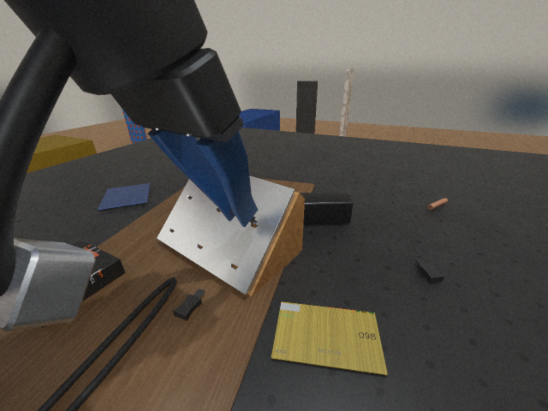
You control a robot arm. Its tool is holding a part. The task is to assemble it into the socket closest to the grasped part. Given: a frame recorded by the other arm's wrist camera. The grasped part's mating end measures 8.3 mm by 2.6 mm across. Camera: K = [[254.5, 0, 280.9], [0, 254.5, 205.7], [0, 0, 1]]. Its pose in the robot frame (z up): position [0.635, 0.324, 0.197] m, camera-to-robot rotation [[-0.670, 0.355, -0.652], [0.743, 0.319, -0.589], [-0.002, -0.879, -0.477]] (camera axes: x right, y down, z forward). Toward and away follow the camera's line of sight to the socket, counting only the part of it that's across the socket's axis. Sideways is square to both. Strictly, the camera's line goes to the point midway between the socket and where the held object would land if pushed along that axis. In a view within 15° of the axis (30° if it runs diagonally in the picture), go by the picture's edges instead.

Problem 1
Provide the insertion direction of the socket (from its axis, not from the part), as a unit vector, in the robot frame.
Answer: [-0.70, -0.07, -0.71]

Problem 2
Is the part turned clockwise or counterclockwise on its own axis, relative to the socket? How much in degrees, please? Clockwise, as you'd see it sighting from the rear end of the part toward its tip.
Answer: Hard to tell from this view: somewhere between 5° clockwise and 32° counterclockwise. I'd look again from closer, or from another side.

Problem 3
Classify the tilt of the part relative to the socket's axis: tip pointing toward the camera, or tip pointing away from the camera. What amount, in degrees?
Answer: Can't tell exactly from this view: probably between 24° toward and 26° away. A closer look or another angle would help.

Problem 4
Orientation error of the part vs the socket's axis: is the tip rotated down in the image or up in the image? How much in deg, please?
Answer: Hard to tell from this view: probably between 40° up and 6° down. I'd look again from closer, or from another side.

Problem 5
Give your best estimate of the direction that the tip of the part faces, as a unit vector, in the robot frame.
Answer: [-0.70, -0.07, -0.71]

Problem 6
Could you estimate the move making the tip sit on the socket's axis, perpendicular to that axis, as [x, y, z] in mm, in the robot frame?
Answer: [2.7, 0.1, -2.7]

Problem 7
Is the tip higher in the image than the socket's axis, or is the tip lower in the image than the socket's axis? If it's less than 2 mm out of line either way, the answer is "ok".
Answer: higher

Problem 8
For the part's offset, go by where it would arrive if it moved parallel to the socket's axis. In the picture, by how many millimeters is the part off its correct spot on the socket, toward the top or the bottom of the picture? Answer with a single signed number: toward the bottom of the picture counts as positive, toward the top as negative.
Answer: -3.9 mm
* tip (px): [254, 221]
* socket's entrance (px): [253, 225]
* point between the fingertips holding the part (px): [242, 215]
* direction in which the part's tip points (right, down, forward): [0.42, 0.35, 0.84]
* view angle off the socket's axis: 36°
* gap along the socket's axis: 2.5 mm
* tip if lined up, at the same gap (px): [252, 224]
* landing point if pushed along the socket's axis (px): [255, 222]
